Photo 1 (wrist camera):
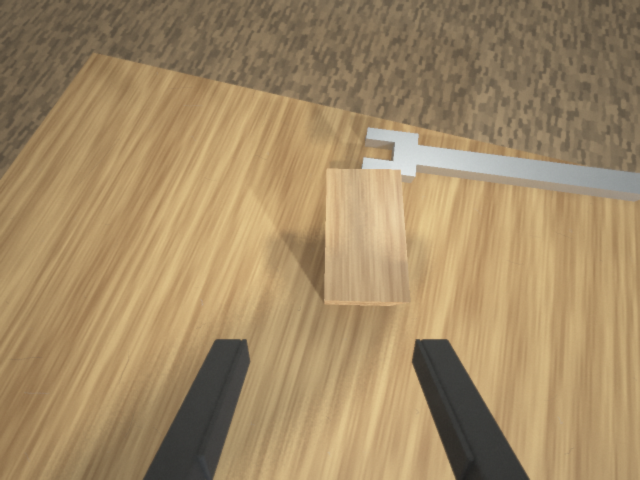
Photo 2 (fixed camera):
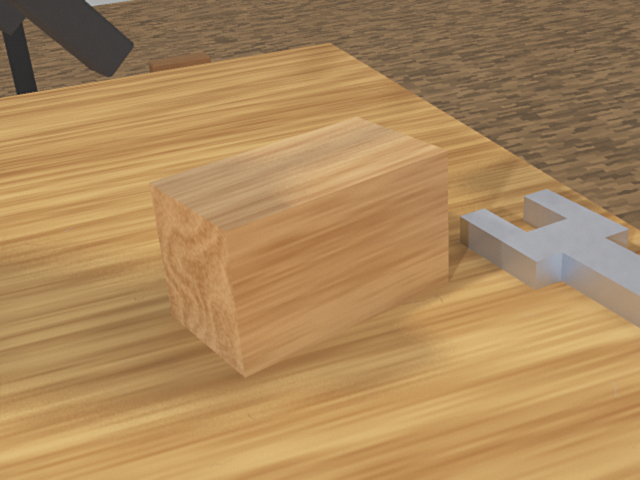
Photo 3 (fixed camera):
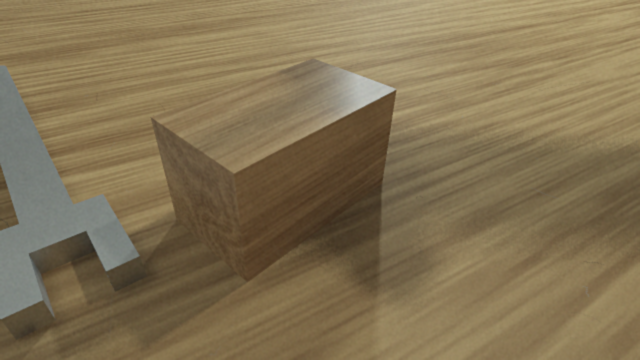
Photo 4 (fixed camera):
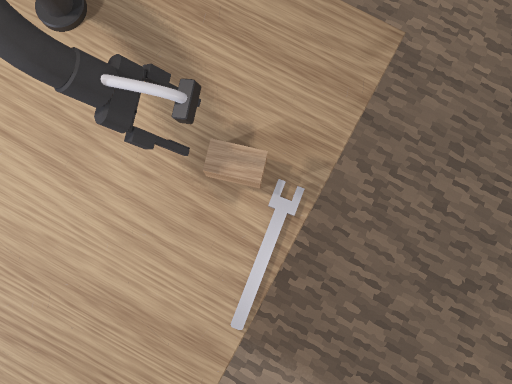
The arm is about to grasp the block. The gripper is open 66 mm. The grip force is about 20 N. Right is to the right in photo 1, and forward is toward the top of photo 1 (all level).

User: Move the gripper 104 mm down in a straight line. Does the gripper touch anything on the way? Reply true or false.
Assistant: false
